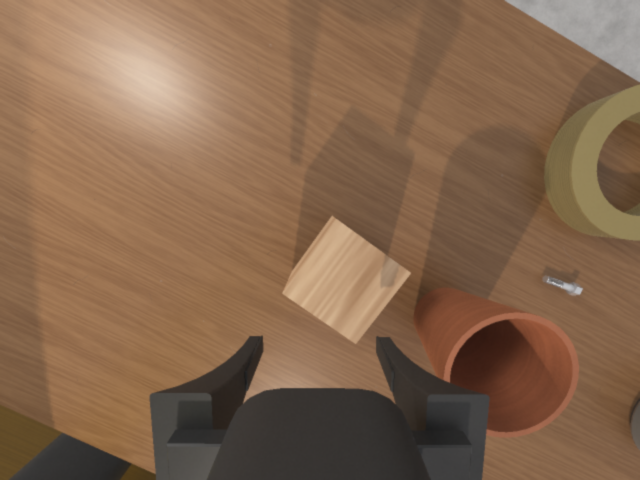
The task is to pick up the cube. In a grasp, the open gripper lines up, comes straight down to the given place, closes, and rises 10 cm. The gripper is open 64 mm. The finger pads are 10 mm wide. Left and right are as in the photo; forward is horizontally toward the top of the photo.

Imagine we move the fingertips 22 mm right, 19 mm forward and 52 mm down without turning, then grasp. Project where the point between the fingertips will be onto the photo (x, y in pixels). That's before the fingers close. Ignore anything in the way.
[348, 284]

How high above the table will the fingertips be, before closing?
28 mm

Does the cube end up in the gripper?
No.
